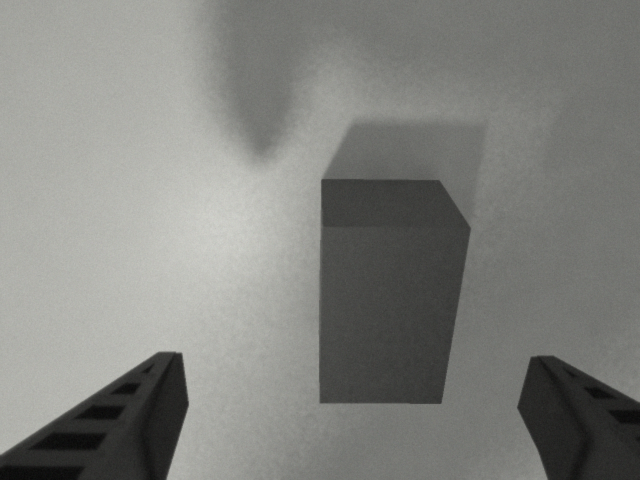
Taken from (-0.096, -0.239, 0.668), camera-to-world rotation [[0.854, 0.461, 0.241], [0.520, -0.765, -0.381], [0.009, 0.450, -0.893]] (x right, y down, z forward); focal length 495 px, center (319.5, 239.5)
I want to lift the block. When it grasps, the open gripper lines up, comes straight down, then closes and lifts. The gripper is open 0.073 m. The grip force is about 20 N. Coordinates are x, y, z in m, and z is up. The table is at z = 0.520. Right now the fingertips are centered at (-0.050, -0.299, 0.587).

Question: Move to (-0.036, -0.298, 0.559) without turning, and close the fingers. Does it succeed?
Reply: No

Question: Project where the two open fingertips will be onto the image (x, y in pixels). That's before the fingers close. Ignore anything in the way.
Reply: (257, 324) and (524, 327)
